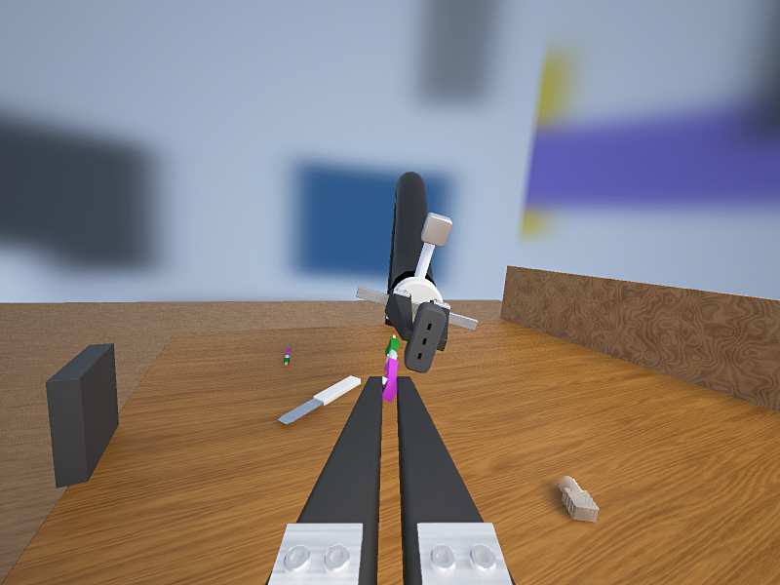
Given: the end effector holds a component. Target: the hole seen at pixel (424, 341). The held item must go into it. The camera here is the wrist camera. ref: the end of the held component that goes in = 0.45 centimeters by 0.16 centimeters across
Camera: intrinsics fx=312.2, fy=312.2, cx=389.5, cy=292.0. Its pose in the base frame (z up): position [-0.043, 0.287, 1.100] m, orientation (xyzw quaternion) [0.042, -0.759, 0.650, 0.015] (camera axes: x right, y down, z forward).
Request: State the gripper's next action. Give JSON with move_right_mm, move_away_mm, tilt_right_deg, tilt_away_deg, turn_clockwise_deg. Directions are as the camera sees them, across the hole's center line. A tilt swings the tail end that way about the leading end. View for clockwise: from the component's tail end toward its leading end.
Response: {"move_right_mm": 22.6, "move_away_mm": 8.5, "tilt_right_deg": 0, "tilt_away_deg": 0, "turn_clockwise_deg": -8}
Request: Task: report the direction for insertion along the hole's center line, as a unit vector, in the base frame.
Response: [0.02, -1.00, 0.03]
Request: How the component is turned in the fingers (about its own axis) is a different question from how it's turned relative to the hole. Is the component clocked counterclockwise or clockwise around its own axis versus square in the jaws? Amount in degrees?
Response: Can't tell exactly from this view: somewhere between 29° clockwise and 12° counterclockwise. I'd look again from closer, or from another side.
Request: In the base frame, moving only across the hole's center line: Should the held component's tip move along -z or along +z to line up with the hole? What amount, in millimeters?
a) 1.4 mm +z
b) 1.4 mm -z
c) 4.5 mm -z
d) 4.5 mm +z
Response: c
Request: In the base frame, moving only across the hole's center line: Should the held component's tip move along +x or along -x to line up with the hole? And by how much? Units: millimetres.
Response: 23.7 mm -x
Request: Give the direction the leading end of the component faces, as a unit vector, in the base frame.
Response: [0.02, -1.00, 0.03]
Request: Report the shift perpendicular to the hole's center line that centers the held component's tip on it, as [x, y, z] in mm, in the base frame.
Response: [-23.7, -0.5, -4.5]
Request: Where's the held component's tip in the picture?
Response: [392, 337]
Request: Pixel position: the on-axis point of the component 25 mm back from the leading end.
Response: [392, 350]
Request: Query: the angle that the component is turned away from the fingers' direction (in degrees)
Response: 5
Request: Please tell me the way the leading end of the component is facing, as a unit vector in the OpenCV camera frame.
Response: [0.03, -0.19, 0.98]
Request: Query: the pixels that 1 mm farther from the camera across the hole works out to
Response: 1.3
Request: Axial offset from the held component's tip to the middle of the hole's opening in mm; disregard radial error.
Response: 9.7 mm
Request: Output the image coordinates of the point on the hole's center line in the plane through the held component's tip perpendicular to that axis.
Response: [425, 346]
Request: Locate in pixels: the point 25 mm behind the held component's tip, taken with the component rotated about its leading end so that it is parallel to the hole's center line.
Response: [392, 350]
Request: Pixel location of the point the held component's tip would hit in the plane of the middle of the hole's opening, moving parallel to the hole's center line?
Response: [393, 333]
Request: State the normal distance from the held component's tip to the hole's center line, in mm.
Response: 24.1
